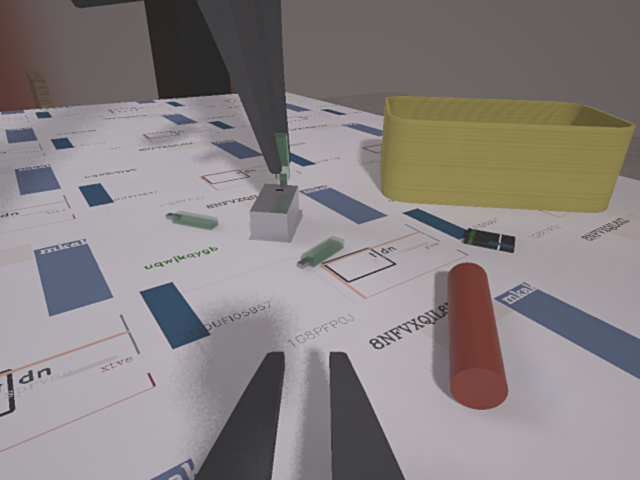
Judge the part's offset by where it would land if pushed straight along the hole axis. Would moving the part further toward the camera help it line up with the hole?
Yes
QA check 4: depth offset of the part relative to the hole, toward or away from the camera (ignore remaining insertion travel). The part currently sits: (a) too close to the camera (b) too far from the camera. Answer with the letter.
b
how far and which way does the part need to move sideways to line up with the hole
3 mm left
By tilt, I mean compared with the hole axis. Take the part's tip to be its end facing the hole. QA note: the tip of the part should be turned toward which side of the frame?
Left
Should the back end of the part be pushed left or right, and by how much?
Right, 2°
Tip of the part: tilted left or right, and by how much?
Right by 2°
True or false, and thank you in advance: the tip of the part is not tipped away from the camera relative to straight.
False
